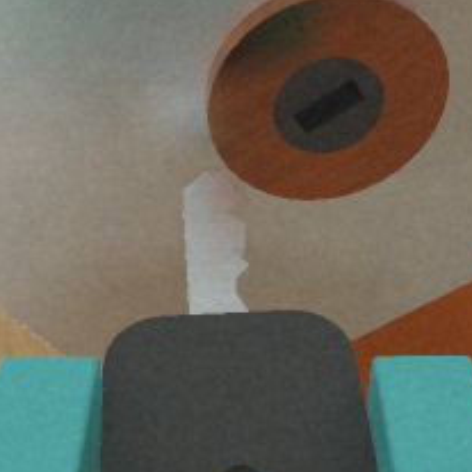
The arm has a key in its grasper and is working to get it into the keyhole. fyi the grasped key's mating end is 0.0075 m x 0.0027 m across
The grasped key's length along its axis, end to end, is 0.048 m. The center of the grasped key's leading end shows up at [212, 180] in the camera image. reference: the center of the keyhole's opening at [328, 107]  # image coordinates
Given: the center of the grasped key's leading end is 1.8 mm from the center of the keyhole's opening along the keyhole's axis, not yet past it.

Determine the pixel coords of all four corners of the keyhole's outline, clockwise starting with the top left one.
[292, 115], [352, 79], [365, 98], [306, 134]
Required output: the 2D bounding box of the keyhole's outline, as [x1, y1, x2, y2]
[292, 79, 365, 134]
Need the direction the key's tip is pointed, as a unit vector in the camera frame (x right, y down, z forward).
[-0.07, -0.75, 0.66]
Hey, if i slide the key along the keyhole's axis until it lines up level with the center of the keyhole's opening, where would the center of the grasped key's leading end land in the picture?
[211, 171]
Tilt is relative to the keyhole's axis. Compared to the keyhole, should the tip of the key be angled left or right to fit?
Left.
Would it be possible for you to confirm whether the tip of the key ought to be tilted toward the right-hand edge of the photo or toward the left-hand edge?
It ought to be tilted toward the left-hand edge.
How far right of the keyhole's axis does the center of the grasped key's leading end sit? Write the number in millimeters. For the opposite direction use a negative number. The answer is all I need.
-15.7
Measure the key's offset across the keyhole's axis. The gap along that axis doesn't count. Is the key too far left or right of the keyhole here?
left
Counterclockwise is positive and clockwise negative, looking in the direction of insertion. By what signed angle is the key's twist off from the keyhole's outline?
-34°
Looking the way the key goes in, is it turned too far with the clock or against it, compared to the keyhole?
With it
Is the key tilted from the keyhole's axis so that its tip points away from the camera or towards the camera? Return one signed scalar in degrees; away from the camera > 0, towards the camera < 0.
-1
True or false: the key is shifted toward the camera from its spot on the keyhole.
False
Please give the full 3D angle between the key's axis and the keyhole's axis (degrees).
3 deg
